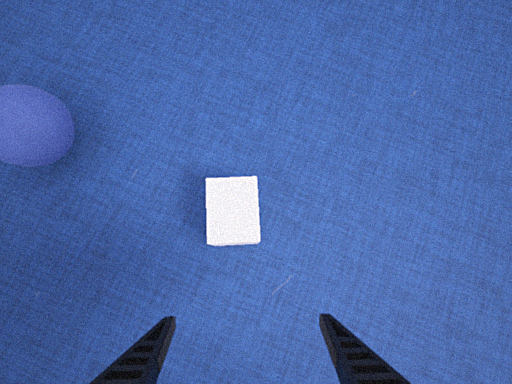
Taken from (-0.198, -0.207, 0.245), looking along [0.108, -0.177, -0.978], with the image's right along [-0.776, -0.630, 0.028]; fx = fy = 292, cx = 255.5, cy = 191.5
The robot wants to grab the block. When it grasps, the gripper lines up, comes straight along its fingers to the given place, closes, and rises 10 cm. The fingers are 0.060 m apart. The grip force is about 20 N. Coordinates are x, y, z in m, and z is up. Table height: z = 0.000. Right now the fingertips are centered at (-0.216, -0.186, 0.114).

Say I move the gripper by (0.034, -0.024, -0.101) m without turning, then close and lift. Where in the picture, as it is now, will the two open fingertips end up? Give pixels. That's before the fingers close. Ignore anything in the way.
(195, 237) and (271, 236)

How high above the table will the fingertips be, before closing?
0.013 m

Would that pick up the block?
Yes.
